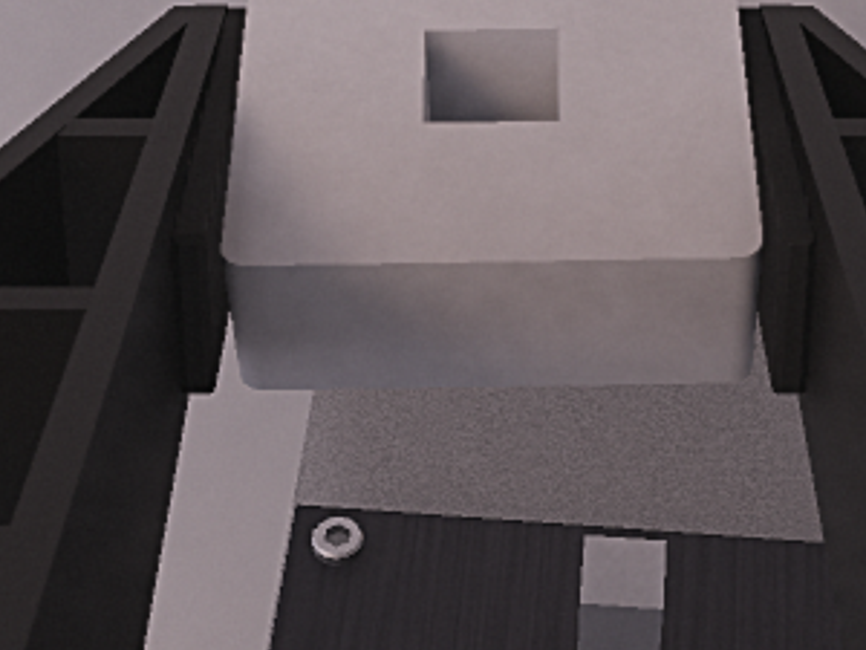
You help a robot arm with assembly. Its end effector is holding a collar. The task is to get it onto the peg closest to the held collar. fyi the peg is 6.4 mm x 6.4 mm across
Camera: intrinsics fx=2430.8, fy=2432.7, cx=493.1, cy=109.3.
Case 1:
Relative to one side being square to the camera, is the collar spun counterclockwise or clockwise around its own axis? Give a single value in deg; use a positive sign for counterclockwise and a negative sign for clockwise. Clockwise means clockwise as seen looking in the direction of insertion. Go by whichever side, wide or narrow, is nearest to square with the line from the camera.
-1
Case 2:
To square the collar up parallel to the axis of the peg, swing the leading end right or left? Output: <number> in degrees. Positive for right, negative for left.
-1
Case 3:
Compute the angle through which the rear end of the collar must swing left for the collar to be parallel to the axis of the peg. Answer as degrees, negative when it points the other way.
-1
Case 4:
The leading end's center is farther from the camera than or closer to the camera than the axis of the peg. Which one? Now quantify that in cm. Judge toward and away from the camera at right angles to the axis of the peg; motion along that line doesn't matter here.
0.34 cm farther
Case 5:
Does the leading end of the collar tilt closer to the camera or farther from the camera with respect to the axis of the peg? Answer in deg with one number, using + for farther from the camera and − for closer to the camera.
0
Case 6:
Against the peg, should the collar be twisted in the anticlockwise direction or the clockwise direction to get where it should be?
clockwise
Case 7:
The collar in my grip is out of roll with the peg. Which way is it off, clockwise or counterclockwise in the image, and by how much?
Counterclockwise, by 5°.
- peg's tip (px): (623, 571)
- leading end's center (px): (495, 202)
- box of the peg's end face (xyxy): [579, 535, 666, 609]
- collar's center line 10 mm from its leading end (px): (492, 97)
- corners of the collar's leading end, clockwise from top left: (271, 45), (720, 36), (754, 385), (237, 393)
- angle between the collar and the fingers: 72°
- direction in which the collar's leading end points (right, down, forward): [0.02, 0.72, 0.69]
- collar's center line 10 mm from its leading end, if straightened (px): (495, 96)
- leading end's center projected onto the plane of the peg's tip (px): (495, 530)
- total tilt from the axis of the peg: 1°
